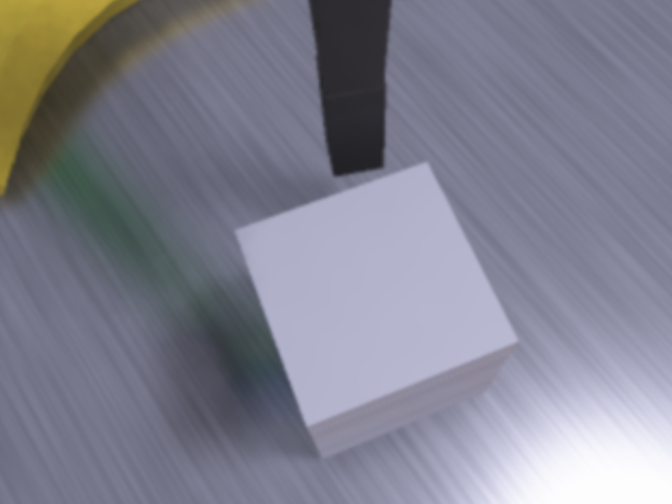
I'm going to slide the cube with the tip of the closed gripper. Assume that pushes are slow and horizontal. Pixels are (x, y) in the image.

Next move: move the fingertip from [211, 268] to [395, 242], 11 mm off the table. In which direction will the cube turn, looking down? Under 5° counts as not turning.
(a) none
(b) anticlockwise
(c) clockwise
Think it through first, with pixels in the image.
In the image, it goes mostly right.
The center of mass is at [371, 319]. Projected to the push's height, it's at [372, 336].
The push's line passes above the center of mass.
Pushing right, above the center of mass, turns it clockwise.
Answer: c
